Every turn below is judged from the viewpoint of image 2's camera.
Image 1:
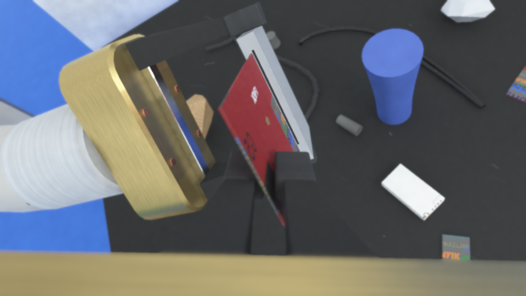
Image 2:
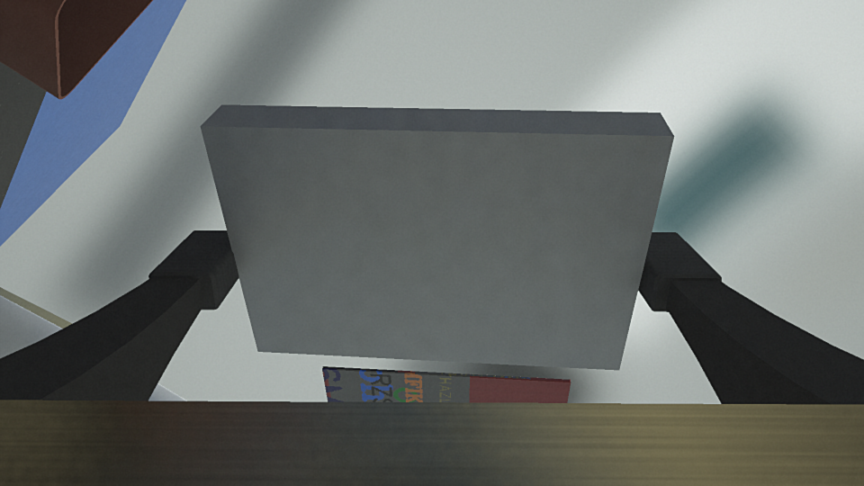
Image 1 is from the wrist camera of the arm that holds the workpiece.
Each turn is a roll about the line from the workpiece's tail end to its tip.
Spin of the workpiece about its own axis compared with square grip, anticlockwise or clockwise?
Clockwise
